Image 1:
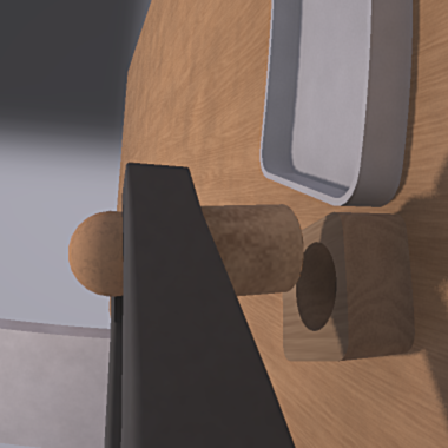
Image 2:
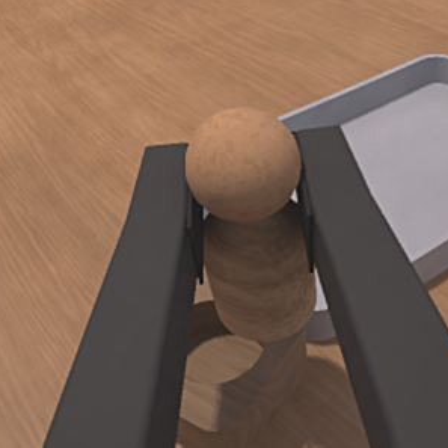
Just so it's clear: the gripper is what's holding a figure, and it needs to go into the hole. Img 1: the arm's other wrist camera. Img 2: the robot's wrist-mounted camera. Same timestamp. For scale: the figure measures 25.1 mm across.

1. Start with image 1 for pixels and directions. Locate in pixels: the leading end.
[283, 248]
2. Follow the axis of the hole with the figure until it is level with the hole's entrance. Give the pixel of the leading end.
[332, 248]
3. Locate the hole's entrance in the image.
[314, 286]
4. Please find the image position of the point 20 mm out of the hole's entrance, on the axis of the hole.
[255, 286]
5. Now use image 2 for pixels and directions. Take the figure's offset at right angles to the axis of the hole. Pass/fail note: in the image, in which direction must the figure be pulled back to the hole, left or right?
Left
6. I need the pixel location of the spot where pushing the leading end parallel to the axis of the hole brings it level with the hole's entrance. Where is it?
[270, 334]
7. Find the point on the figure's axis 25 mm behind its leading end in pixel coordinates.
[255, 239]
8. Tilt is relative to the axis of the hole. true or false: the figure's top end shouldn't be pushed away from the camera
false
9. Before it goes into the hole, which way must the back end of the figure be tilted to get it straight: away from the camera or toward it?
The back end must be tilted 4.6° away from the camera.
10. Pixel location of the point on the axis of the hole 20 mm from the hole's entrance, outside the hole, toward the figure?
[201, 295]
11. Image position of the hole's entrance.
[212, 340]
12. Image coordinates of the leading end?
[266, 299]
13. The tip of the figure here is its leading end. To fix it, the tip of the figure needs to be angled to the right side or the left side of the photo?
It needs to be angled to the left side.
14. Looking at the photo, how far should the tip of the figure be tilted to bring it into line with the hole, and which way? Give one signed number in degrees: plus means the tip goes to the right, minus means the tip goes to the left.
-2.1°
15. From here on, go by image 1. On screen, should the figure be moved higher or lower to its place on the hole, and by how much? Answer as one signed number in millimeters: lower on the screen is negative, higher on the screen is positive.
-11 mm
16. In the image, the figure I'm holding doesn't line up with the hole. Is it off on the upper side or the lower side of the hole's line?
upper
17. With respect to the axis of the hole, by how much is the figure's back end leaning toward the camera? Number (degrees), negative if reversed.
2.3
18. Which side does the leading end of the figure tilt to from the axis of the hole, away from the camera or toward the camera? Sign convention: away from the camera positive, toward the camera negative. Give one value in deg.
2.3
